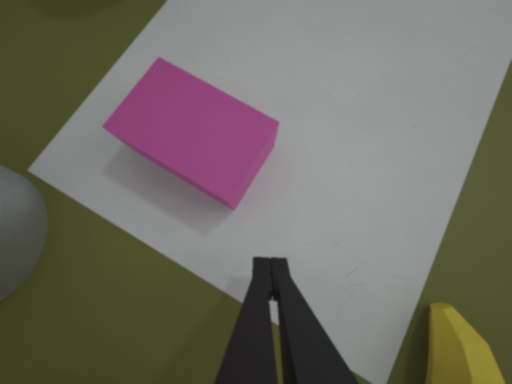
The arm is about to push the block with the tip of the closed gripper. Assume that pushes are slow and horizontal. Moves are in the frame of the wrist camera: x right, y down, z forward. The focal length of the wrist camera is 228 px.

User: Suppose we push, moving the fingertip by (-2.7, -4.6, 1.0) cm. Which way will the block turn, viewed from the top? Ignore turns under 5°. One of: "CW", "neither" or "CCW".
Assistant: neither
